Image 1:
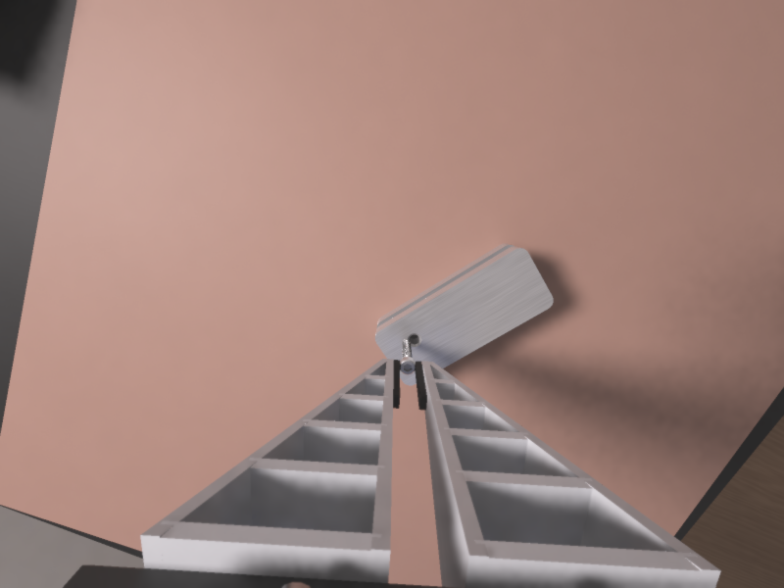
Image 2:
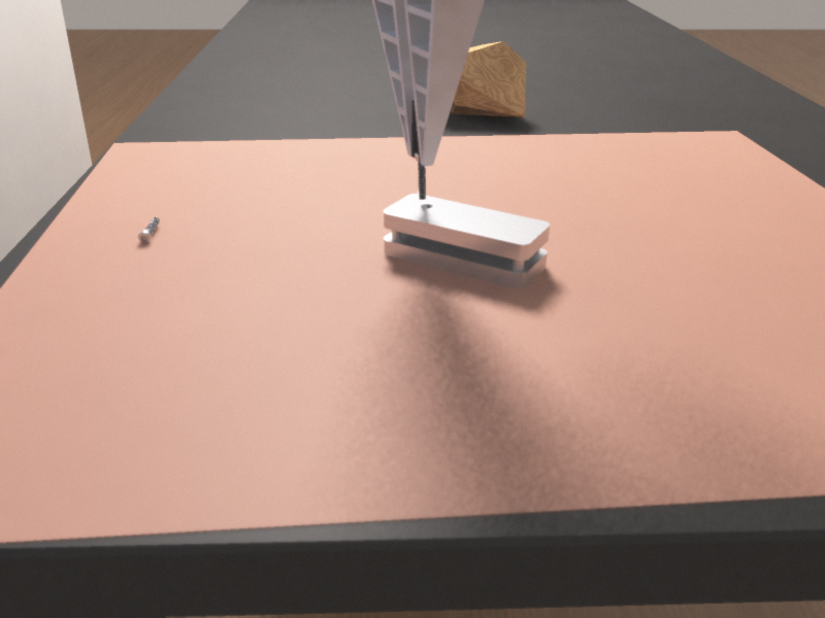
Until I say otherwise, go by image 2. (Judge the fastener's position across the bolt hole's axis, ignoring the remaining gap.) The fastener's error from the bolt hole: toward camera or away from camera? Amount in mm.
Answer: Away from camera, 3.0 mm.
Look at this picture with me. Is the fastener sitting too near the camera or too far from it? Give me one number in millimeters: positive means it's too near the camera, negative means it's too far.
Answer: -3.0 mm
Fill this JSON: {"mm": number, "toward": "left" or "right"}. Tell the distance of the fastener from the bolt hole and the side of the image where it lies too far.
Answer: {"mm": 2.3, "toward": "left"}
